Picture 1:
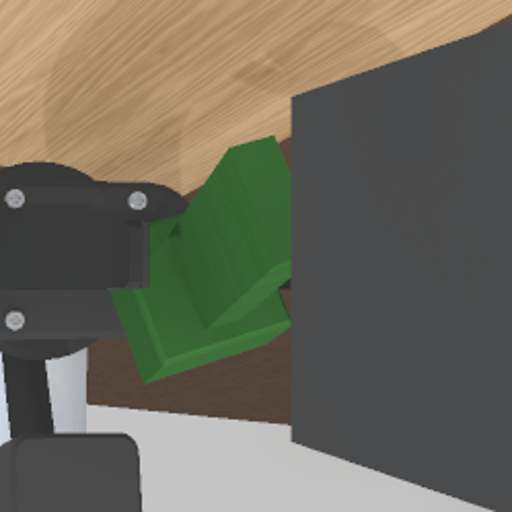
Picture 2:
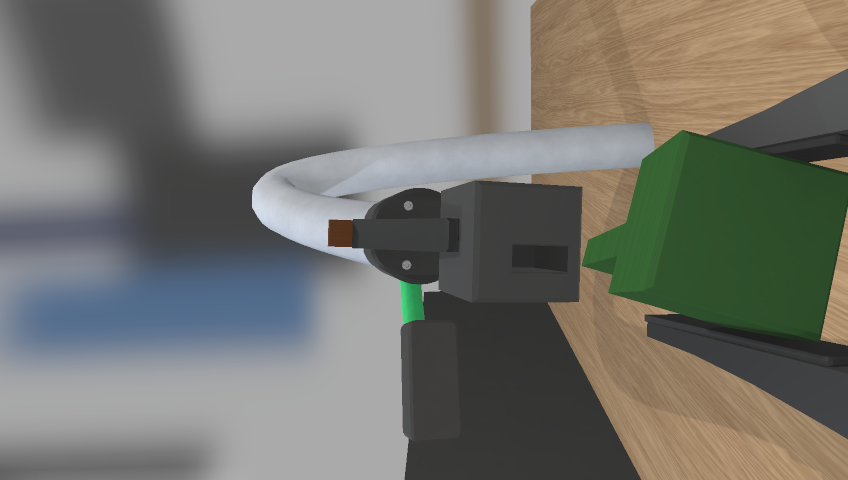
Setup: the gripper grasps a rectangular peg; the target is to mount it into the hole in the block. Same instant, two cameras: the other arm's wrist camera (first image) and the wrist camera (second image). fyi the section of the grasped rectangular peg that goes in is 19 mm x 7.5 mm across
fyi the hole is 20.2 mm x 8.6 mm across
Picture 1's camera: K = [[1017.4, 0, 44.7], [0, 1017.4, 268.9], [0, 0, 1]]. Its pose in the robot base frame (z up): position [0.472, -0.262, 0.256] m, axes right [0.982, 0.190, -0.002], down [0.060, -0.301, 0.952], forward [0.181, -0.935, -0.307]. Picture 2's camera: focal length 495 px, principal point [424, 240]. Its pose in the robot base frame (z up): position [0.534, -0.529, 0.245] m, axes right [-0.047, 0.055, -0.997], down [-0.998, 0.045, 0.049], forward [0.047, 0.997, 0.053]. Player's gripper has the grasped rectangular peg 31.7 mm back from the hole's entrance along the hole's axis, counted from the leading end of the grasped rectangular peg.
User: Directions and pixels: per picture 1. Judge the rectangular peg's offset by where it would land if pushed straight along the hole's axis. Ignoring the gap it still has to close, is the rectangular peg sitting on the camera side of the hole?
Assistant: No
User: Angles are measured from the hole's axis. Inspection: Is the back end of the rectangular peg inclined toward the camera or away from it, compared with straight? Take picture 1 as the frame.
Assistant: The back end is inclined 5.8° away from the camera.
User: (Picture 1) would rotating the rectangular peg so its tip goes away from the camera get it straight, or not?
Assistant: yes
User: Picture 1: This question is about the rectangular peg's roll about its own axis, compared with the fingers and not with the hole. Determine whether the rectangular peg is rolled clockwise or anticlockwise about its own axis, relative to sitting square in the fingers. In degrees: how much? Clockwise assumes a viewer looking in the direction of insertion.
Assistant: 14.6° clockwise
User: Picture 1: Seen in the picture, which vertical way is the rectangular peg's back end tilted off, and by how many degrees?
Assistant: Down, 17.8°
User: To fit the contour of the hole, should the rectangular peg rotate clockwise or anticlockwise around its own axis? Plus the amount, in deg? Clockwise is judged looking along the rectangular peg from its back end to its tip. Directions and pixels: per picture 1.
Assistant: 15.7° anticlockwise
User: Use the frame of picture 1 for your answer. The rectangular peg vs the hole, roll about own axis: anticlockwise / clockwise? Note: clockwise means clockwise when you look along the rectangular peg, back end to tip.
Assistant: clockwise
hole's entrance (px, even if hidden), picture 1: [397, 236]
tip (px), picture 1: [275, 198]
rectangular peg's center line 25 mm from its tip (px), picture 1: [228, 251]
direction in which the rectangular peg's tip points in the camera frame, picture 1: [0.11, -0.29, -0.95]
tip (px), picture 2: [619, 262]
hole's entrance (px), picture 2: [541, 258]
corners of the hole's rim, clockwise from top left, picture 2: [513, 245], [568, 246], [568, 272], [512, 271]
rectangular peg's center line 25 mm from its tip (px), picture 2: [658, 253]
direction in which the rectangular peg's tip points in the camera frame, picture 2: [0.05, 0.13, 0.99]
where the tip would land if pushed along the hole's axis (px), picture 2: [559, 257]
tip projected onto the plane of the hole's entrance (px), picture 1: [401, 179]
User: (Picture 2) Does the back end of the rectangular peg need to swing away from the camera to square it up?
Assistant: Yes
